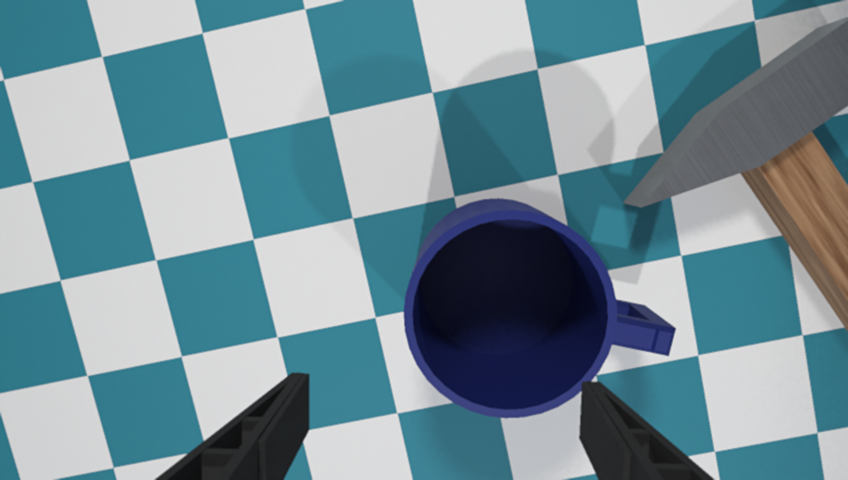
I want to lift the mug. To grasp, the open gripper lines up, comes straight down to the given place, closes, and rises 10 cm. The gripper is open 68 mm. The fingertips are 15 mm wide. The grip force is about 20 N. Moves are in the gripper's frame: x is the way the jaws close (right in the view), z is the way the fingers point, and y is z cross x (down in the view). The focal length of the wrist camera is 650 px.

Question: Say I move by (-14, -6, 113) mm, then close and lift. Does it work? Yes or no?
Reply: Yes

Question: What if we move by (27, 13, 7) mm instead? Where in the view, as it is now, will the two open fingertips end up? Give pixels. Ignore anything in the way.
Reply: (417, 443) and (677, 452)

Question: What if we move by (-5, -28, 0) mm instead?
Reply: (287, 291) and (563, 298)
